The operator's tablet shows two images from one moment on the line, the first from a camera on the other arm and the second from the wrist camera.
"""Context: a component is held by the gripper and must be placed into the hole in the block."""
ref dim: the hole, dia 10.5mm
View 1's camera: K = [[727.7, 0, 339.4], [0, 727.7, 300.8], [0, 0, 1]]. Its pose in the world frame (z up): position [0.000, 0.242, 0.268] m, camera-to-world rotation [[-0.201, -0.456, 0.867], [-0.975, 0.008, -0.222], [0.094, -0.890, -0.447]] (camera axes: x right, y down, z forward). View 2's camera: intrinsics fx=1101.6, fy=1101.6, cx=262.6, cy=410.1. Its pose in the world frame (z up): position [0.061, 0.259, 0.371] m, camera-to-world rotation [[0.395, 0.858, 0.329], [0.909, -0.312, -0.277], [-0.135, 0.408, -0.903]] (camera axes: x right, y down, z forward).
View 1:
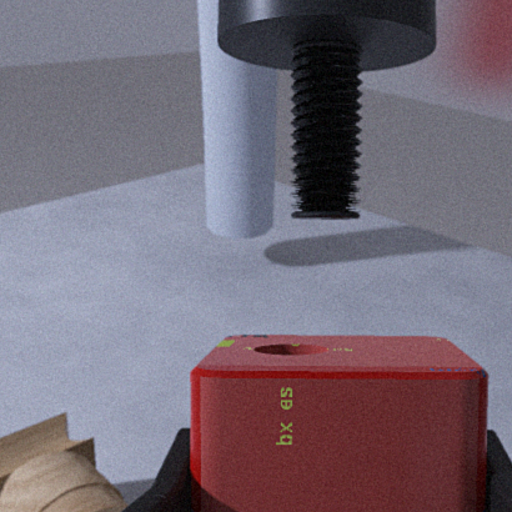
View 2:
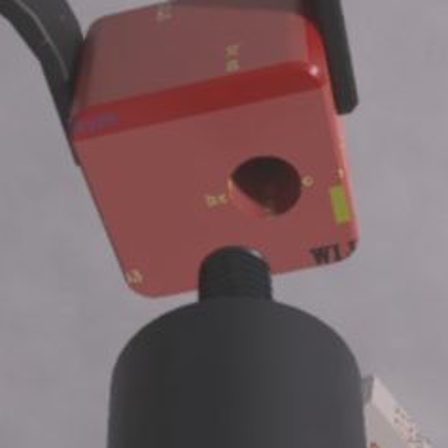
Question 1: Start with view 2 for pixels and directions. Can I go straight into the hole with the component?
Not yet. Shift the component 4 mm right and 1 mm toward the camera. Then guide it straight in.
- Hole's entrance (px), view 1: (291, 349)
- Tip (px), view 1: (325, 218)
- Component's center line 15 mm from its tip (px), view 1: (326, 107)
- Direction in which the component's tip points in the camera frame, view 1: [-0.01, 1.00, 0.08]
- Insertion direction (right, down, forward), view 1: [-0.01, 1.00, 0.08]
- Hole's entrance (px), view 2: (265, 187)
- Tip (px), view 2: (234, 273)
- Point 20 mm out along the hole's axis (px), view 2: (269, 274)
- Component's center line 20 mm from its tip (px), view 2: (236, 377)
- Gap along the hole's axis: 18 mm
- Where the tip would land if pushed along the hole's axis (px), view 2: (234, 195)
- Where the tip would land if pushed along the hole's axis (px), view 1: (324, 349)
